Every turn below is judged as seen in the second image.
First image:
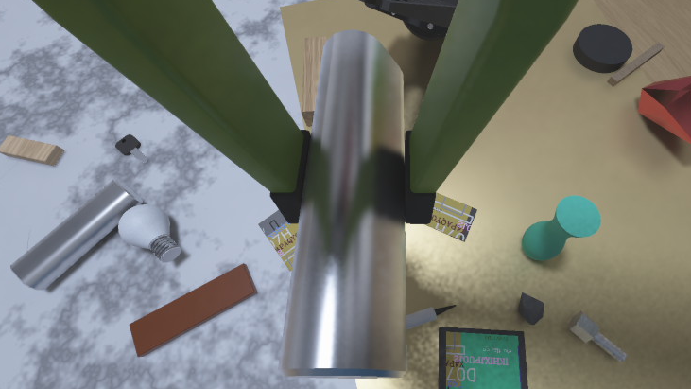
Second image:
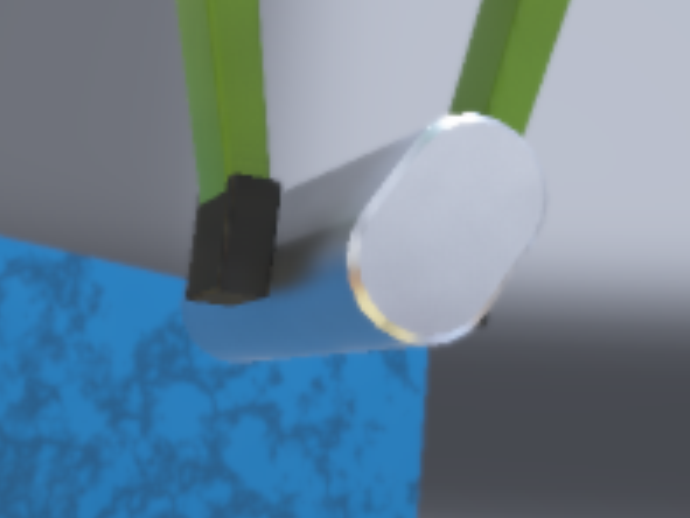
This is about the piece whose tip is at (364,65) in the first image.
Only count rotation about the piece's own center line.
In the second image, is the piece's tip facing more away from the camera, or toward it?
Toward
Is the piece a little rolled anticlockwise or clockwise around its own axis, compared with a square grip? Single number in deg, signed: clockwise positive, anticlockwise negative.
30.7
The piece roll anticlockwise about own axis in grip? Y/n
No
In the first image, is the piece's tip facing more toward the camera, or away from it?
Away
